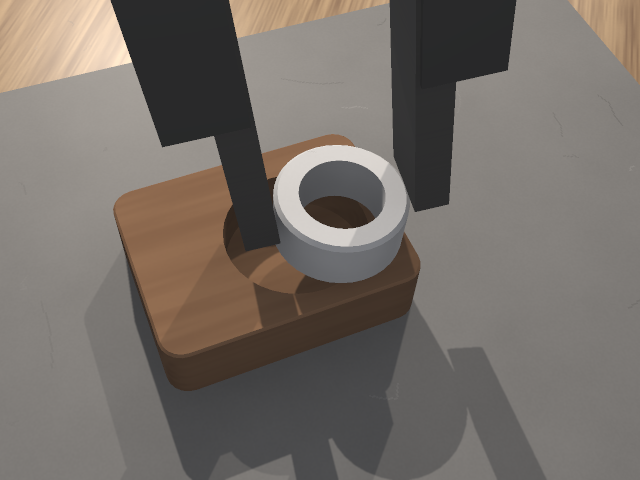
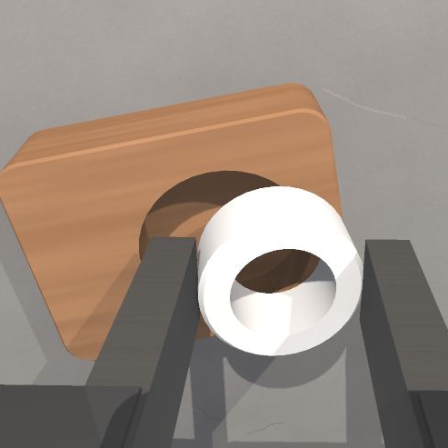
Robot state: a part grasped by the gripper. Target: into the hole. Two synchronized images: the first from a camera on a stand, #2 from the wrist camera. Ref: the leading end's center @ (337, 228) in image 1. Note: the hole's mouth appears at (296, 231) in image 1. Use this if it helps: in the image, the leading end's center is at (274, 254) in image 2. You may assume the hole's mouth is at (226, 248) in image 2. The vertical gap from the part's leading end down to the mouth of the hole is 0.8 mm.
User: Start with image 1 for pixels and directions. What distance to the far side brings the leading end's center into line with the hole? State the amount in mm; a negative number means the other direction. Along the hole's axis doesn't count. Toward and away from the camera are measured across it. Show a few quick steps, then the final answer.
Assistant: Image 1: leading end at (337, 228), hole at (296, 231)
Image 2: leading end at (274, 254), hole at (226, 248)
Let g be the gap along the axis, d the offset away from image 1's camera, and s the offset to the right in image 1
s ≈ 11.1 mm
In image 1 it looks 1.0 mm out along the axis: 0.58 g + 0.81 d - 0.03 s = 1.0
In image 2 it looks 1.9 mm out along the axis: 0.55 g - 0.81 d + 0.22 s = 1.9
Solving: g = 0.7 mm, d = 1.1 mm
Answer: -1.1

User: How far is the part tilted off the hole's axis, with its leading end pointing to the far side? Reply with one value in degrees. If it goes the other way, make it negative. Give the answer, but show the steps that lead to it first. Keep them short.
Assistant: If it were straight, the part would be seen about 36° from end-on
It's seen about 37° from end-on
Its back end leans 37 - 36 = 1° to the far side, so its leading end points to the near side
Answer: -1

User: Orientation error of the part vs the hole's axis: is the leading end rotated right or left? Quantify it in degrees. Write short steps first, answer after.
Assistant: Leading end at (337, 228)
10 mm back along its center line: (340, 205)
If it were straight, that would be at (339, 205)
The difference has a component of 1.4 px right
At about 3.8 px/mm, that's 1.4 / 3.8 = 0.4 mm
Its back end leans asin(0.4 / 10) = 2° that way, so its leading end points left
Answer: left, 2°

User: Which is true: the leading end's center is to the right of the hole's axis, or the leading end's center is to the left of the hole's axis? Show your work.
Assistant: Leading end at (337, 228), hole at (296, 231)
Gap along the axis ≈ 0.8 mm
Pushed straight in, it lands at (337, 229)
Its miss has a component of 40.5 px right
Scale that way ≈ 3.66 px/mm
Offset = 40.5 / 3.66 = 11.1 mm
Answer: right

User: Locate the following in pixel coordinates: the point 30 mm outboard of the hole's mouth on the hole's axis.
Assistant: (297, 159)

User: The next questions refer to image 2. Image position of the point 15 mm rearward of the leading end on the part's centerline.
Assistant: (283, 294)

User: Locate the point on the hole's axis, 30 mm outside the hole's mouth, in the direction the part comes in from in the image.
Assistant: (229, 339)

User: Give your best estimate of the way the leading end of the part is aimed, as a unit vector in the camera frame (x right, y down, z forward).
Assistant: [-0.14, -0.41, 0.90]

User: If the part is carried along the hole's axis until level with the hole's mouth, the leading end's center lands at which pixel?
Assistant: (273, 252)

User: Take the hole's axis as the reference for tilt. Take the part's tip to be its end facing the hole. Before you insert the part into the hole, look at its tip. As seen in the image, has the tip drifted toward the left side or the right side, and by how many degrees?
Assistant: The left side, 2 degrees

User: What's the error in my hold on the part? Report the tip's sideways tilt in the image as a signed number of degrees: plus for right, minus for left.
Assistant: -2°
